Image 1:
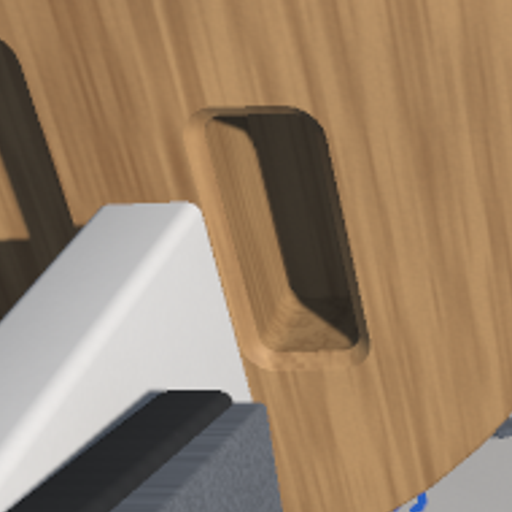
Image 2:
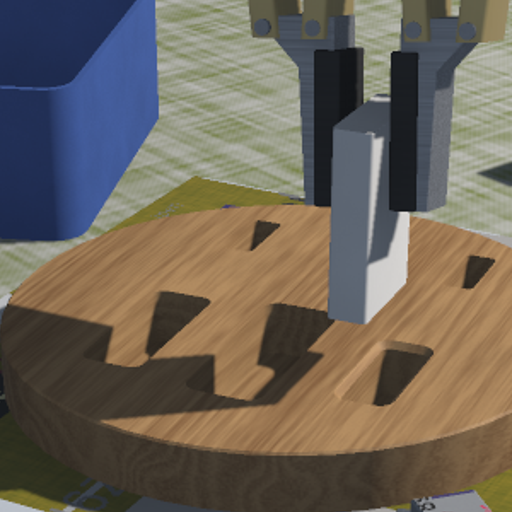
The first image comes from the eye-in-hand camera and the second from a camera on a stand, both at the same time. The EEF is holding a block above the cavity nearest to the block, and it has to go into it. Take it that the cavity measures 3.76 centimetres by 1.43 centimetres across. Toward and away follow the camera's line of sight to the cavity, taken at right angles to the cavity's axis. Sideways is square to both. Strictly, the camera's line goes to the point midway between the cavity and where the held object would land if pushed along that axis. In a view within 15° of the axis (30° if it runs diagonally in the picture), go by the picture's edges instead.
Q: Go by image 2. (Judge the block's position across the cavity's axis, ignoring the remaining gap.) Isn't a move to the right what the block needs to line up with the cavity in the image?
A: Yes
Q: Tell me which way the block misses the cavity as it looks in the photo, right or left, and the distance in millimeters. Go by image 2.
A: Left, 5.4 millimeters
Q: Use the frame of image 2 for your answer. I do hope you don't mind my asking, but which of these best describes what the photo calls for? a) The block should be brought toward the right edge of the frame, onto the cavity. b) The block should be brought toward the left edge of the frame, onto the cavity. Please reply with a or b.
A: a
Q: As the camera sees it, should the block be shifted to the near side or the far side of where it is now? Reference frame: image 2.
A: the near side
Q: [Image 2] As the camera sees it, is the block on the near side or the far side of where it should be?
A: the far side
